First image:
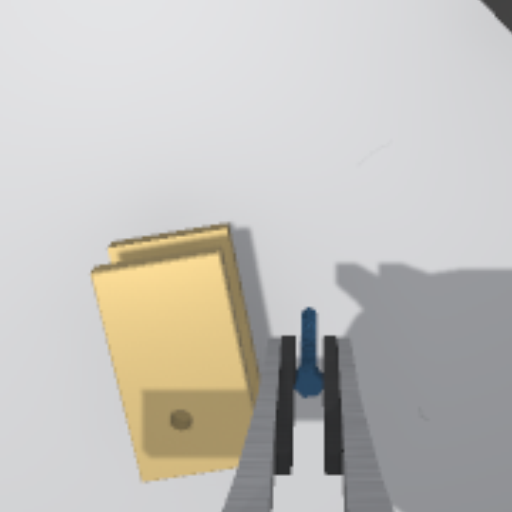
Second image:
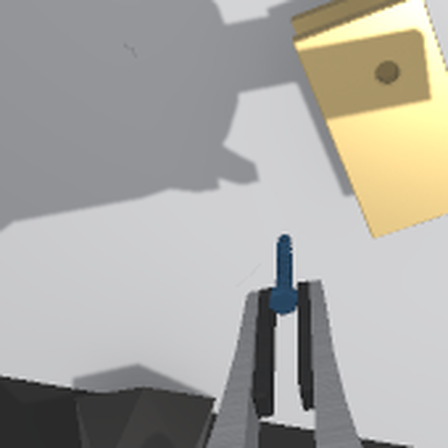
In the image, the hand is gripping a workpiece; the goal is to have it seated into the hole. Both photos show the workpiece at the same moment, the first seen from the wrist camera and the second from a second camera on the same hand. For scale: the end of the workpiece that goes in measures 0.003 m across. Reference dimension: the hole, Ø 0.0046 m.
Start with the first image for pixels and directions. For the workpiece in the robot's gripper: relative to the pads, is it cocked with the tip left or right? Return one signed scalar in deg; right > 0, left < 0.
0

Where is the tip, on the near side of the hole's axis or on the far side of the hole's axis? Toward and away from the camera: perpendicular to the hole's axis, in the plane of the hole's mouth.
Near side

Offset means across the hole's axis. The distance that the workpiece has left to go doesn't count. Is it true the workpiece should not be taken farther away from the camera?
No

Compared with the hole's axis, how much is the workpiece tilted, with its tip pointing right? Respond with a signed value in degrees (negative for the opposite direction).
-1

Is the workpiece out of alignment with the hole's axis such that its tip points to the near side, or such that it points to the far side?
Near side

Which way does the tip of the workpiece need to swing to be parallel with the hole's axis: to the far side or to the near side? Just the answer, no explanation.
Far side
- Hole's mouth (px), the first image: (180, 421)
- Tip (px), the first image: (309, 314)
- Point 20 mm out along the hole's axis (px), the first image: (163, 482)
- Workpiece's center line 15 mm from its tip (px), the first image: (308, 358)
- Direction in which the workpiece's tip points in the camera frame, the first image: [0.00, -0.30, 0.95]
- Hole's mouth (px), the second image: (388, 73)
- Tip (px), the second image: (284, 240)
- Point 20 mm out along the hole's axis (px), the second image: (403, 113)
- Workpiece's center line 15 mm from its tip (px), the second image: (284, 279)
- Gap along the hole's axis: 8.4 mm
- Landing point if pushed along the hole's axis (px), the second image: (284, 218)
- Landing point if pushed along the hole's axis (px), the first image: (309, 296)
